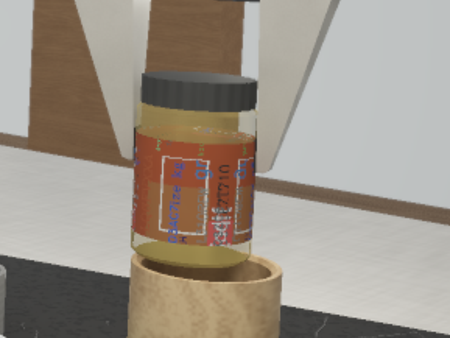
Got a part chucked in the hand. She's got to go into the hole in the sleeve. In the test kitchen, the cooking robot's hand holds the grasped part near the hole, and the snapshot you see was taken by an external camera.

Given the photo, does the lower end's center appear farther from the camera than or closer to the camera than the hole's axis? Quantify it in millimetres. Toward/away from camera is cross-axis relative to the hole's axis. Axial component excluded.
Can't tell exactly from this view: somewhere between 4.0 mm farther and 16.0 mm farther. A closer look or another angle would help.
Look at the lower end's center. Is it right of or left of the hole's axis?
left
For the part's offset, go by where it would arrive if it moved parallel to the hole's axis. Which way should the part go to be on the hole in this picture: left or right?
right
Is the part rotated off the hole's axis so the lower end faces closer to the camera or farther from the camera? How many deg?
farther, 0.1 deg
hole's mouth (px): (205, 263)
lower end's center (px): (190, 253)
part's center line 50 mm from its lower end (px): (196, 140)
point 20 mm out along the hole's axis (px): (208, 218)
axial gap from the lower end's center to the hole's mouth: 2.5 mm
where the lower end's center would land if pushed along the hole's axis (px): (189, 259)
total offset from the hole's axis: 8.8 mm
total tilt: 0.2 deg
